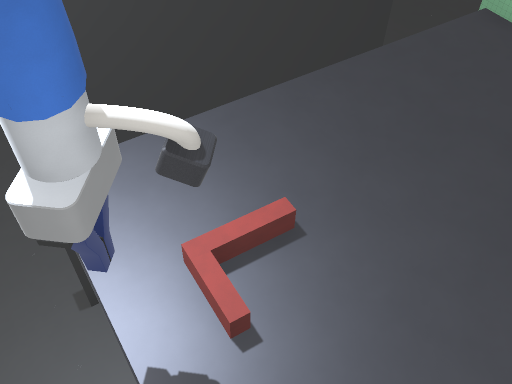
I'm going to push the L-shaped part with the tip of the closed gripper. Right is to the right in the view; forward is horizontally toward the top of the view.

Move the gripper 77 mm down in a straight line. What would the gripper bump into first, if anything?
Nothing
